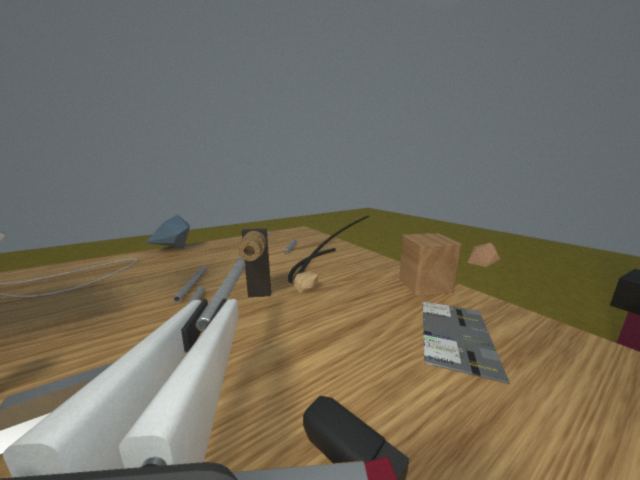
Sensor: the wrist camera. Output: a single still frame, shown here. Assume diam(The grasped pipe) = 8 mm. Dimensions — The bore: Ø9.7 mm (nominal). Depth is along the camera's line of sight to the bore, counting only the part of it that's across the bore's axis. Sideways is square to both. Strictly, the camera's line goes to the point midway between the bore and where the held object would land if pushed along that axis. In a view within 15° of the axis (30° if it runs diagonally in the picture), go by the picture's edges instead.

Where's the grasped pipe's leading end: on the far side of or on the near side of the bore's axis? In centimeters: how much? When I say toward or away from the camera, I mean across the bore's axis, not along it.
far side, 0.37 cm

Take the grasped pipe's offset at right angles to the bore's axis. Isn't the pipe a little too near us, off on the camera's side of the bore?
No

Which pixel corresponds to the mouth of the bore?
(249, 251)

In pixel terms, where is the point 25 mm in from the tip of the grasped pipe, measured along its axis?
(232, 278)

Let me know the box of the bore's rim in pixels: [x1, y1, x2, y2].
[243, 246, 254, 256]

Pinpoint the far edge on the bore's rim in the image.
(246, 255)

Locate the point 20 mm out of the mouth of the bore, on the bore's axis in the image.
(244, 258)

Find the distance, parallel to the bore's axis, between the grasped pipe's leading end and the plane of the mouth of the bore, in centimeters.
2.63 cm

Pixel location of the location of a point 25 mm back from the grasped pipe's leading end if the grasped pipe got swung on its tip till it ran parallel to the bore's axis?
(232, 278)

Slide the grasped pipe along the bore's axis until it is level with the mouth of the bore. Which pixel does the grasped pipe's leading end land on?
(247, 254)
